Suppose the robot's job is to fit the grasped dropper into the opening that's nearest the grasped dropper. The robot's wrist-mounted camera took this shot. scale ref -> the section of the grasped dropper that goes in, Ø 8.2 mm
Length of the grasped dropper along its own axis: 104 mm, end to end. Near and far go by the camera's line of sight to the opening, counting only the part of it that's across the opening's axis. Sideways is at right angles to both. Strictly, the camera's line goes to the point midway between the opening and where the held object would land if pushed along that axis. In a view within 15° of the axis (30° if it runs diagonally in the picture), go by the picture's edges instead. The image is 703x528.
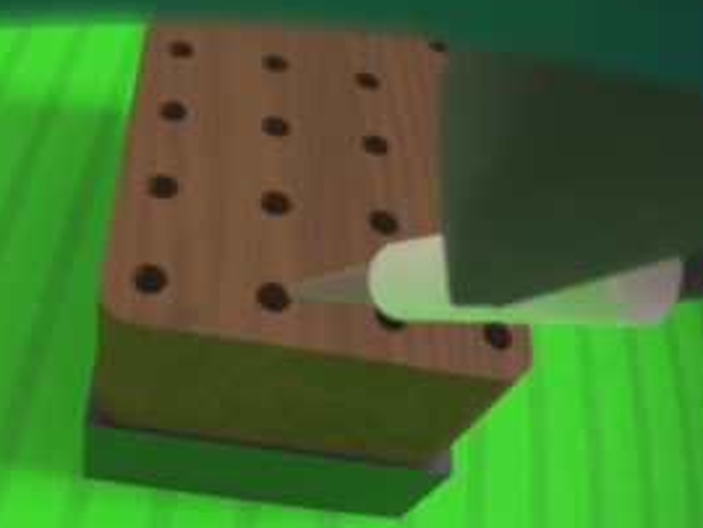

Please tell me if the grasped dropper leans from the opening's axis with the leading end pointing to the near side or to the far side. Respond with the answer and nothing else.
Far side
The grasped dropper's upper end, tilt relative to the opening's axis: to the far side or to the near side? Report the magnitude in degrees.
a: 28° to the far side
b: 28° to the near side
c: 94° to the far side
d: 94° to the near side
b
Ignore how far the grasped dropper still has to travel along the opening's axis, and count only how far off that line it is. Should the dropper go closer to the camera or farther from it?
Farther
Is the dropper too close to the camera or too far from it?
Too close
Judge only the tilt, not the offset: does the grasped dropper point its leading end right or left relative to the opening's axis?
Left
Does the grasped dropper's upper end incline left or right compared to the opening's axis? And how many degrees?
17° right
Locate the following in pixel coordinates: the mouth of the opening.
(273, 296)
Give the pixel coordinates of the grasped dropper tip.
(288, 291)
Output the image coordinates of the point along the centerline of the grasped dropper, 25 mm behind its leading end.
(333, 287)
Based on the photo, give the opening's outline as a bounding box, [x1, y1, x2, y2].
[255, 281, 291, 312]
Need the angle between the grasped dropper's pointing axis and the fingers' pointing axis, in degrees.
9
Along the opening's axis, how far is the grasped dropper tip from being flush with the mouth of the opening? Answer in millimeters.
12 mm
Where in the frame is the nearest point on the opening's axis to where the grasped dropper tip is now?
(284, 268)
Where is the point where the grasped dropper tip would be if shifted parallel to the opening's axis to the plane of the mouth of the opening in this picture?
(277, 319)
